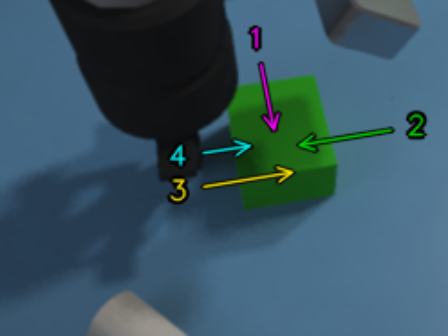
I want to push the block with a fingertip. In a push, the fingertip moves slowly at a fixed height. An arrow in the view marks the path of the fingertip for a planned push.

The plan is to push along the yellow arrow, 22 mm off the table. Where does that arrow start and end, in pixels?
From (203, 186) to (292, 172)

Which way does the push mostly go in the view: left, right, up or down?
right

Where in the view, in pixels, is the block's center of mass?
(279, 141)

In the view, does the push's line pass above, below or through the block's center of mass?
Below it

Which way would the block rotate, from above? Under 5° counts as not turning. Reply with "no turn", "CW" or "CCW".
CCW
